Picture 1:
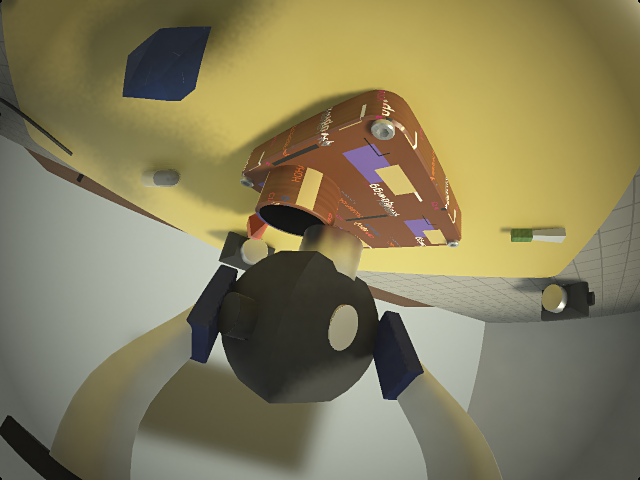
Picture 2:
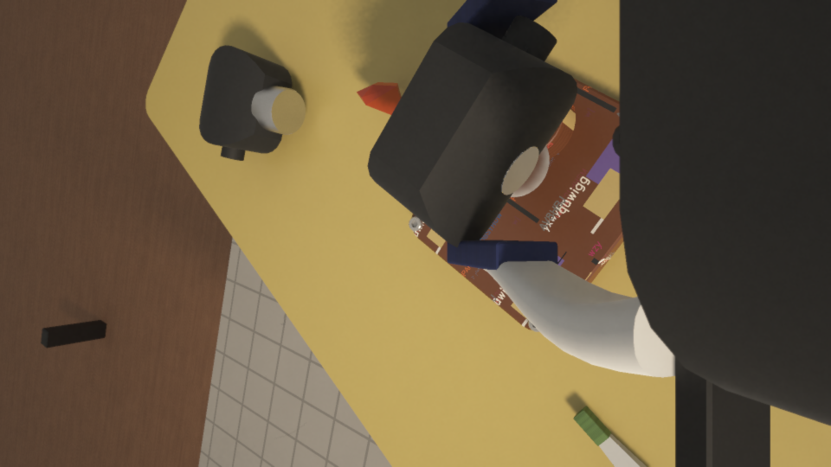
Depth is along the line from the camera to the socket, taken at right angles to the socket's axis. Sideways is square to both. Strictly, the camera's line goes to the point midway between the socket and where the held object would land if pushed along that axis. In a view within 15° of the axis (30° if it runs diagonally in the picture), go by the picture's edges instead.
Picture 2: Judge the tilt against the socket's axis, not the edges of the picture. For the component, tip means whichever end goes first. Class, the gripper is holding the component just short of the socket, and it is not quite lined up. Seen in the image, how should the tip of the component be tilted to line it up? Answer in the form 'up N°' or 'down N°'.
up 3°
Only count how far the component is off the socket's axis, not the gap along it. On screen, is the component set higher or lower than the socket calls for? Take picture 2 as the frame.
lower
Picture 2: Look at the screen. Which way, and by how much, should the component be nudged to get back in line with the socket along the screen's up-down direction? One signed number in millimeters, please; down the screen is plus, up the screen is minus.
-16.8 mm
